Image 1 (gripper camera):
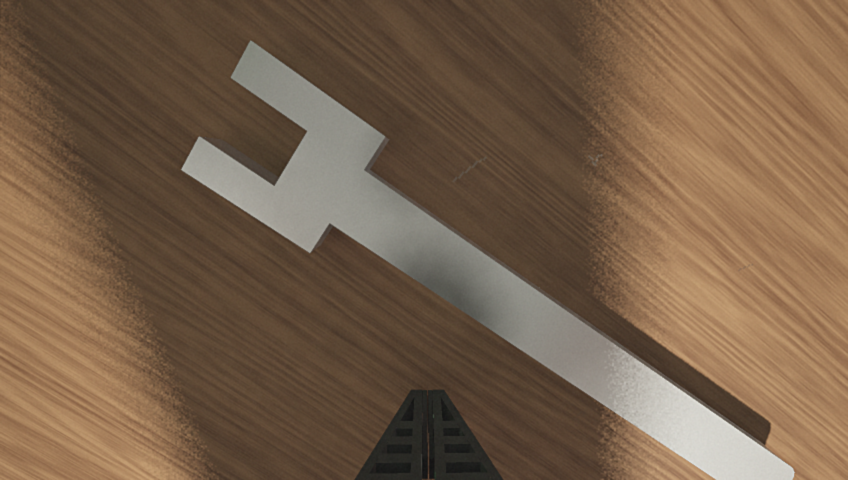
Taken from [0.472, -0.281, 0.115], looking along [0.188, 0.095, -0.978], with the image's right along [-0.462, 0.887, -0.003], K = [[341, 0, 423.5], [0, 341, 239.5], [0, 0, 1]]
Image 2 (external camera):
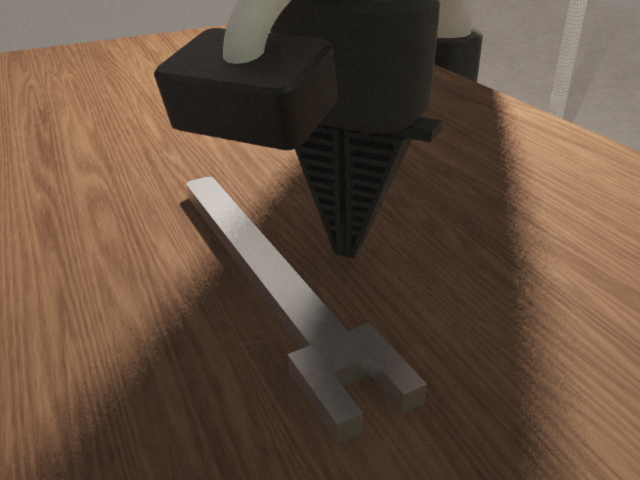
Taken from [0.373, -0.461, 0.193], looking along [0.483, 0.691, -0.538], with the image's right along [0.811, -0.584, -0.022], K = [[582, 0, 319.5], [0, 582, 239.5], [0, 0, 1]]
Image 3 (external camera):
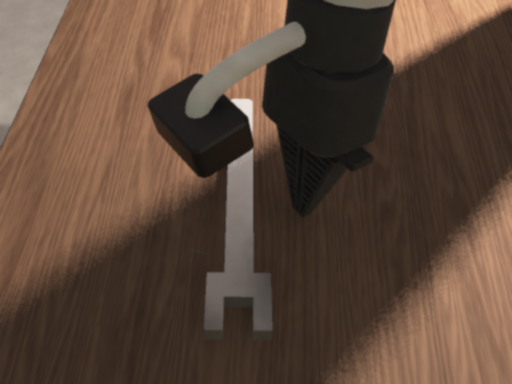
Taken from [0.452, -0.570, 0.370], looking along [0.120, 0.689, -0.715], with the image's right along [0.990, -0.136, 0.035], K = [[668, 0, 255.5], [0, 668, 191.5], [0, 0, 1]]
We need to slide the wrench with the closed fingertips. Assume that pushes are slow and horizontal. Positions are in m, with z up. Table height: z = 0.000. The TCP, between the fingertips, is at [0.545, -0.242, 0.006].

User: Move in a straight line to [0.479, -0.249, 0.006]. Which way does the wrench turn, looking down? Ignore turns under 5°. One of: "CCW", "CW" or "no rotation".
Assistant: CW
